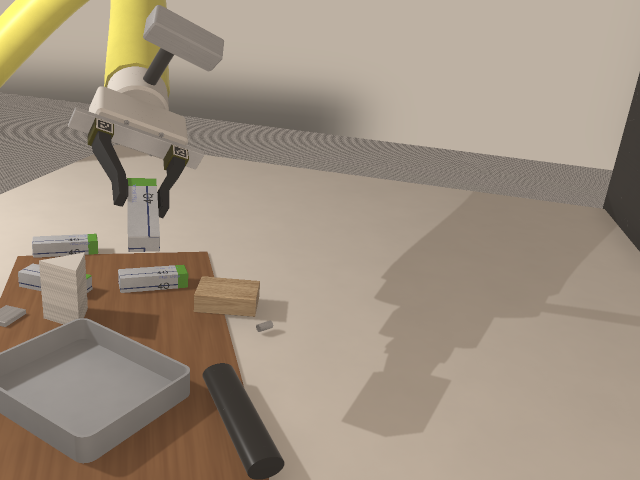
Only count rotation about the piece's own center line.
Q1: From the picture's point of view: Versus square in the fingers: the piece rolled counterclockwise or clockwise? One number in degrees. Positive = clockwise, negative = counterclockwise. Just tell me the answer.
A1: -22
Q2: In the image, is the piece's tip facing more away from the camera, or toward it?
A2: Toward
